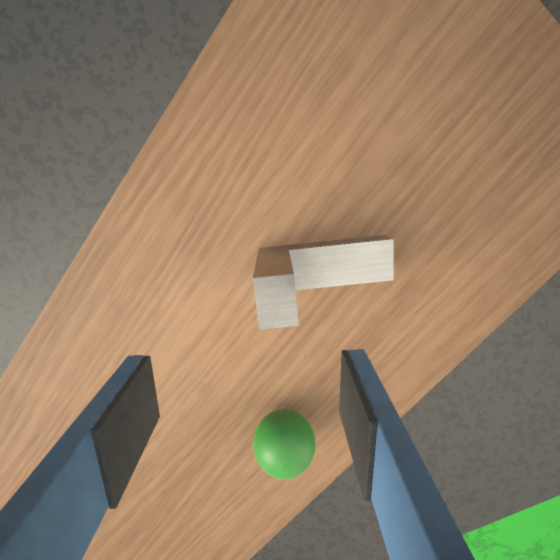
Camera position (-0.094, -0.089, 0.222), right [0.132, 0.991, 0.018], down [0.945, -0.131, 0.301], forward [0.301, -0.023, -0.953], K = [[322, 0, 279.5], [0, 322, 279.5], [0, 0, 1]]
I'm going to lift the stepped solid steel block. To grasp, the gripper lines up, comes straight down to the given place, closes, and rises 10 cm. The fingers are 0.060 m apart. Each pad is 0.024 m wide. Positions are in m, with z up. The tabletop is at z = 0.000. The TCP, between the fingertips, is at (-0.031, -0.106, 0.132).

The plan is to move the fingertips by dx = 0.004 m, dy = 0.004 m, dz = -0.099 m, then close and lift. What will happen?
It's held firmly, and lifts cleanly.

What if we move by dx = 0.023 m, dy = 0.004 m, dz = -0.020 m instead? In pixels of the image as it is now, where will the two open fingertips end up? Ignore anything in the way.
(196, 402) and (344, 398)

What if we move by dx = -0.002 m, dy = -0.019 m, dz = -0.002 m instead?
(100, 385) and (281, 380)

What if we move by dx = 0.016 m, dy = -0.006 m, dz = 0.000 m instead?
(149, 427) and (325, 422)

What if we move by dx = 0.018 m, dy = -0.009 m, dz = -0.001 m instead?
(144, 431) and (317, 425)
